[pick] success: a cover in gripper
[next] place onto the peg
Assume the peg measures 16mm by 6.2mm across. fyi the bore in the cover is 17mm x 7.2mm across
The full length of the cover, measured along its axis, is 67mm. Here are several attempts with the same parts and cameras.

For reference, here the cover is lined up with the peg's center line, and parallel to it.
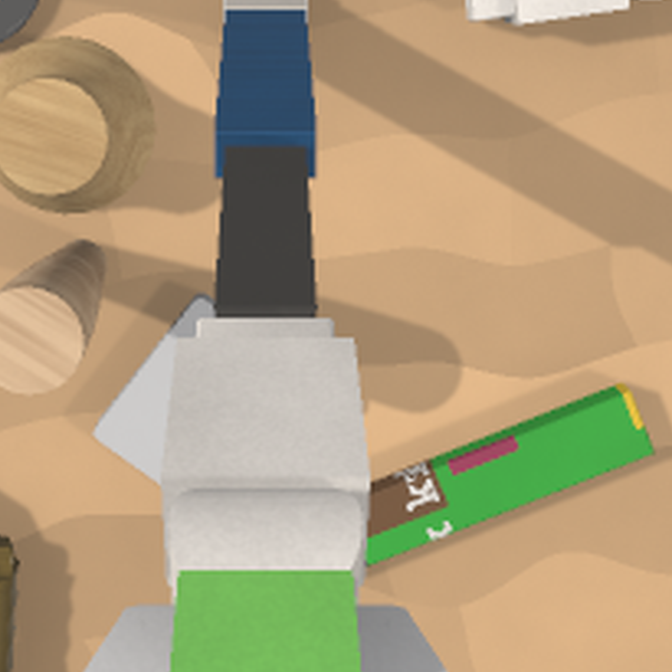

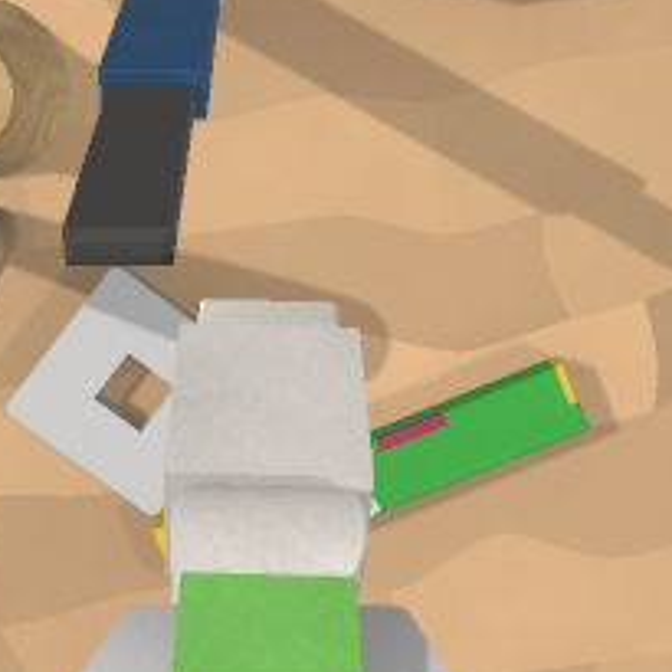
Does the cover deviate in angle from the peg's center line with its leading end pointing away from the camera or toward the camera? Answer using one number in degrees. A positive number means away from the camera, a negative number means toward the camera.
-5
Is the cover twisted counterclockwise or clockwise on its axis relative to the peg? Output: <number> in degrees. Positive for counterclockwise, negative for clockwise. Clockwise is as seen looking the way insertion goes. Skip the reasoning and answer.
-2
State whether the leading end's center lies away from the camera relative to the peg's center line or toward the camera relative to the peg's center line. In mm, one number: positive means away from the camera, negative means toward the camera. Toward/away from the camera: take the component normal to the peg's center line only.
10
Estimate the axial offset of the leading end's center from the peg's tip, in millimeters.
1 mm

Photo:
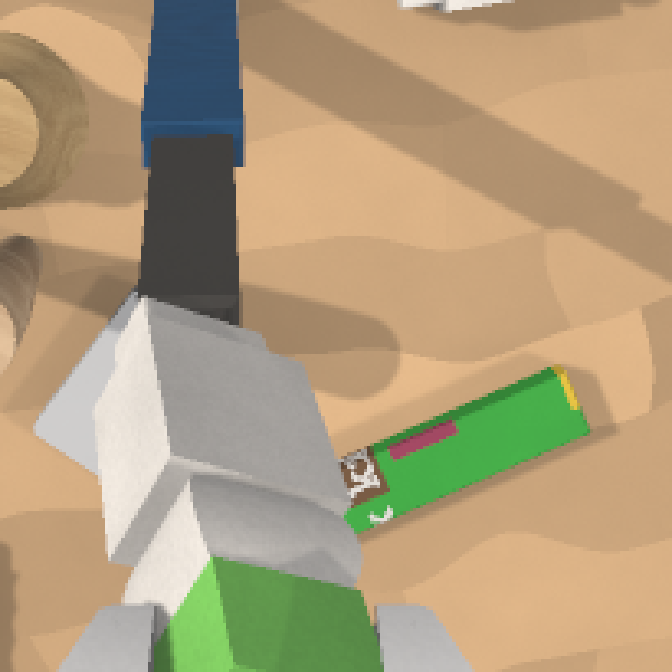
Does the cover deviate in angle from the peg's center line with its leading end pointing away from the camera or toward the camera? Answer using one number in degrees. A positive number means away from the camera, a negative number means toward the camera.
-1
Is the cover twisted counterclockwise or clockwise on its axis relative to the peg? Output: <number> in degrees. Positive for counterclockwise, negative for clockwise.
-28
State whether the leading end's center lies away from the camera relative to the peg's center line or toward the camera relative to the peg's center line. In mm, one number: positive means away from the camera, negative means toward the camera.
0
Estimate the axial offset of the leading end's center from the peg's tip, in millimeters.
6 mm

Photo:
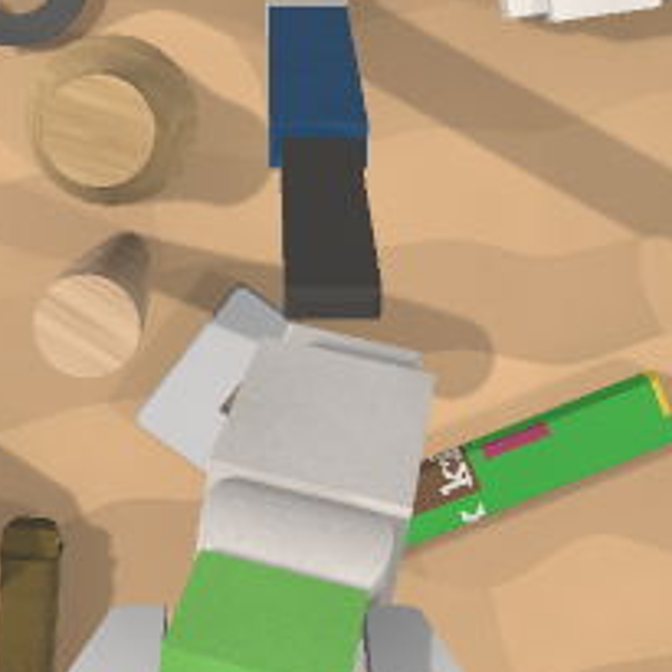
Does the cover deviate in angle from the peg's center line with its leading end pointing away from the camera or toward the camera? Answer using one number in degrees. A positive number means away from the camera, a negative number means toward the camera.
4
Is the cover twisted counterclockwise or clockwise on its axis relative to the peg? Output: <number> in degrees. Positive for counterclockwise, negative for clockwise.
-6
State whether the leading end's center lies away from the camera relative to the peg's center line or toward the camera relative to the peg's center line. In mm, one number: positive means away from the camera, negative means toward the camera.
0
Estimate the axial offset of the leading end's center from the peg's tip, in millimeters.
16 mm

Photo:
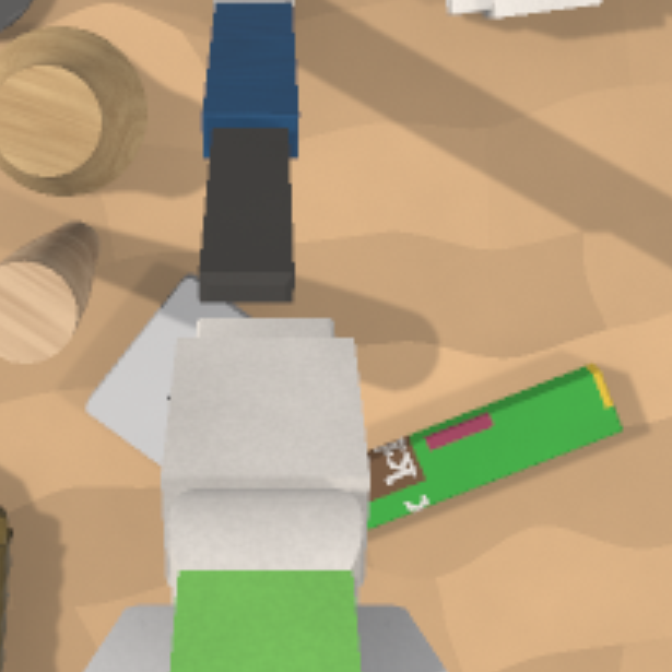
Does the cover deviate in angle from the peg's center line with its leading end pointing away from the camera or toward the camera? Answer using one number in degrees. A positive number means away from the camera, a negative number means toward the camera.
0
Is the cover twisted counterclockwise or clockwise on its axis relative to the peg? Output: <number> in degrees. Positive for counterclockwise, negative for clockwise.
1
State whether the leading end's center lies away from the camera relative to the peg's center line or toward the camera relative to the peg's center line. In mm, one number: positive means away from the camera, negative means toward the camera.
-3
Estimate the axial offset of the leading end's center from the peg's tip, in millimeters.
19 mm

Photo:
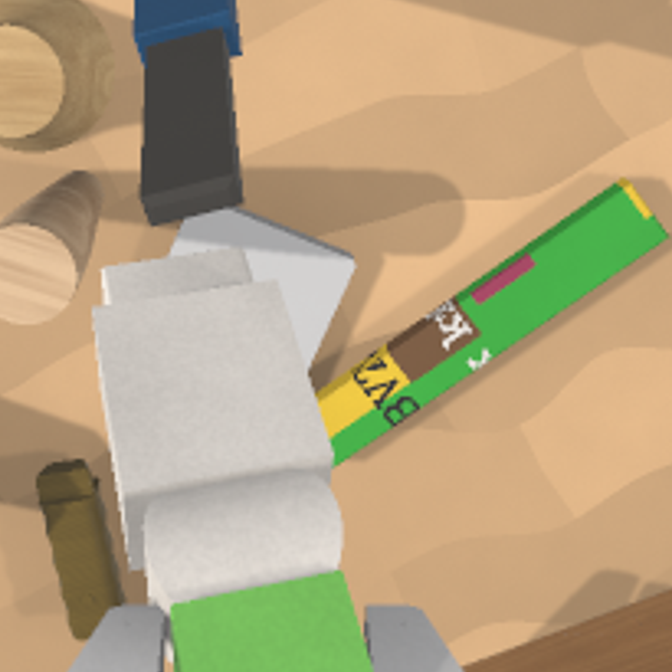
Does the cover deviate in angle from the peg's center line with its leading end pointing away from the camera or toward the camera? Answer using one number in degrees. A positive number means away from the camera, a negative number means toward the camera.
-11
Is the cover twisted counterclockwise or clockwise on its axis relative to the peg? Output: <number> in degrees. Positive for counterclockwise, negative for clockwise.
-14
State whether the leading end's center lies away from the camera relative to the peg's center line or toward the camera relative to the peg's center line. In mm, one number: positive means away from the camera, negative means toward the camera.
-3
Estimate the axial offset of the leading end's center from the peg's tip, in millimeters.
24 mm

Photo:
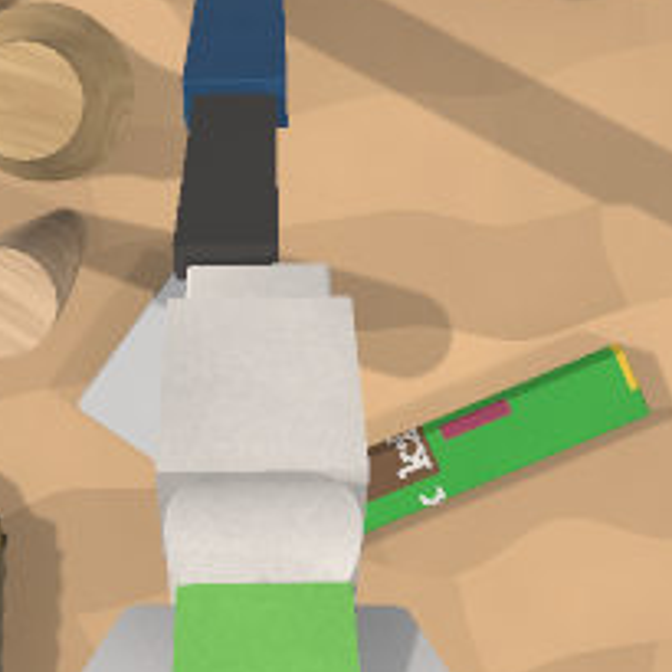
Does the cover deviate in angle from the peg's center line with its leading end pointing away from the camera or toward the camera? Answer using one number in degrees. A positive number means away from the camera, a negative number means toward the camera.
-12
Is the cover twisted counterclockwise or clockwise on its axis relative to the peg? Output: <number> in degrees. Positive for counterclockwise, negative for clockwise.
-1
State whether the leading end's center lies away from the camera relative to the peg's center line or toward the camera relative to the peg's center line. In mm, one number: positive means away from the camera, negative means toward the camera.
0
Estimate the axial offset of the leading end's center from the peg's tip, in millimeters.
6 mm

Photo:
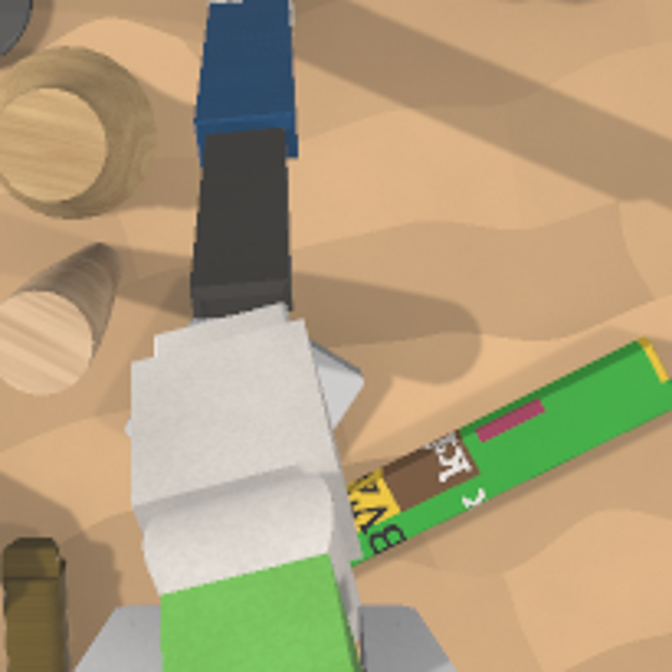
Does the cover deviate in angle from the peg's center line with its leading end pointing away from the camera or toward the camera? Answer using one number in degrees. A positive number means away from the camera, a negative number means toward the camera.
0
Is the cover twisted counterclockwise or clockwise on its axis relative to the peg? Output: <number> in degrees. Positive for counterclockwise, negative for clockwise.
7
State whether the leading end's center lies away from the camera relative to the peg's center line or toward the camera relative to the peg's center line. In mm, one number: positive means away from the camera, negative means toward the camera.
0
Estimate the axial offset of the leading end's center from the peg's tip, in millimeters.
11 mm
